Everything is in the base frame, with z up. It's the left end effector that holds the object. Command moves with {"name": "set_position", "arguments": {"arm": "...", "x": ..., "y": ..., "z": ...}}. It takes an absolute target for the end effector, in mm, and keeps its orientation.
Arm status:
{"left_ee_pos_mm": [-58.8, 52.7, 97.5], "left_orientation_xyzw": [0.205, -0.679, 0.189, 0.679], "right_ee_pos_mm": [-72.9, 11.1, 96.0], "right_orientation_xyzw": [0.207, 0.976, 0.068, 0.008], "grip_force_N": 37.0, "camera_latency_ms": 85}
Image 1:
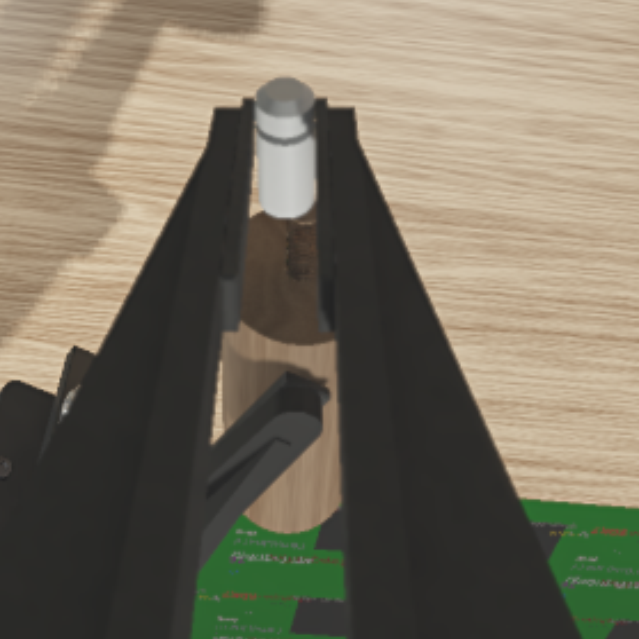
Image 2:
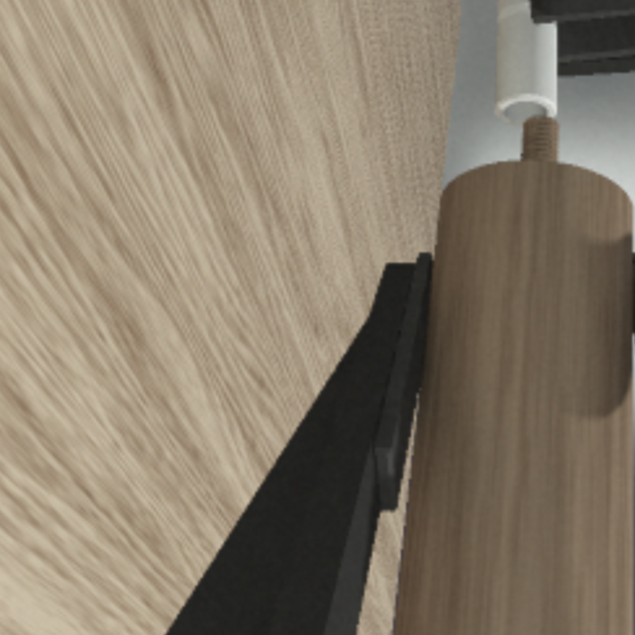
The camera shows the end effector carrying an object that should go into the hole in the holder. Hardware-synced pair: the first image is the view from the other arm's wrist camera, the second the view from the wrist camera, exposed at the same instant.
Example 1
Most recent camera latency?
85 ms
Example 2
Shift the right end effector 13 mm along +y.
{"name": "set_position", "arguments": {"arm": "right", "x": -72.9, "y": 24.1, "z": 96.0}}
